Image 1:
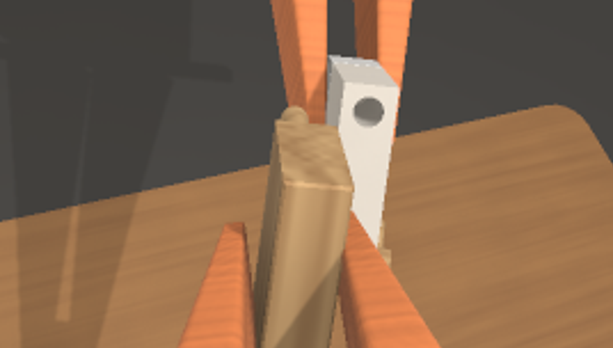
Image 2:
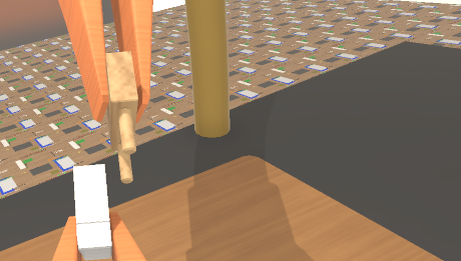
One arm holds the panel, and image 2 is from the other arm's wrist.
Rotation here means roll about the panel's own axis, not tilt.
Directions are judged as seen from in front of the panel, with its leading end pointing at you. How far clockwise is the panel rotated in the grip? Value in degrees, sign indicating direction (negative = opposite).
-12
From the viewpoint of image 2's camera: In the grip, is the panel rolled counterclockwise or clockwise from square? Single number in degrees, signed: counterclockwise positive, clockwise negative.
+12
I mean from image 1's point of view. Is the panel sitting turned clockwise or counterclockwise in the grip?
clockwise
